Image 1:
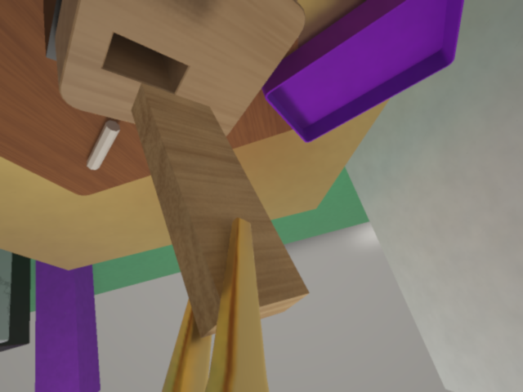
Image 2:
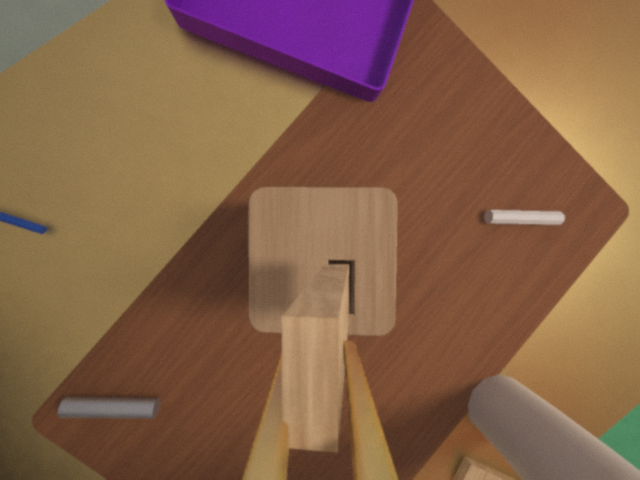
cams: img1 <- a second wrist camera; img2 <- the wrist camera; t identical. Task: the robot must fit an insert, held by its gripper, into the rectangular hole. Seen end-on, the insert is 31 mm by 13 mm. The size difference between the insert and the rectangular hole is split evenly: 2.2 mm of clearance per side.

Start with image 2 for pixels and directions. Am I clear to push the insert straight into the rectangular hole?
Not yet. Swing the insert's tail end 3.6° to the right, pivoting on its tip. Shift the insert 2.7 mm to the right and 3.4 mm toward the bottom of the picture. Then push it straight in.
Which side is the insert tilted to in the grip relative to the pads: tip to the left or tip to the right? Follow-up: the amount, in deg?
Right, 6.9°
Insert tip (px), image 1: [172, 108]
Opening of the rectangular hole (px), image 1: [148, 67]
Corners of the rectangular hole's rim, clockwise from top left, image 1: [113, 32], [188, 66], [174, 93], [102, 67]
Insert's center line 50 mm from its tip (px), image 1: [209, 194]
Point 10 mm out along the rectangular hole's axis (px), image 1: [152, 79]
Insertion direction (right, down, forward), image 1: [-0.38, -0.81, 0.45]
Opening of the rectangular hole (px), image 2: [340, 287]
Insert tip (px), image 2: [336, 293]
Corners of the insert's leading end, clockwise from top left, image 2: [324, 264], [348, 264], [348, 321], [324, 320]
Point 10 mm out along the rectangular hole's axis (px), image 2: [341, 290]
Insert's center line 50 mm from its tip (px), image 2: [327, 322]
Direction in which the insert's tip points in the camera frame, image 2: [0.12, -0.04, 0.99]
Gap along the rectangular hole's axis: 32.2 mm
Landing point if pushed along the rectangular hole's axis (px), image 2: [336, 282]
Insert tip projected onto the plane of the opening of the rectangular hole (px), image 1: [157, 65]
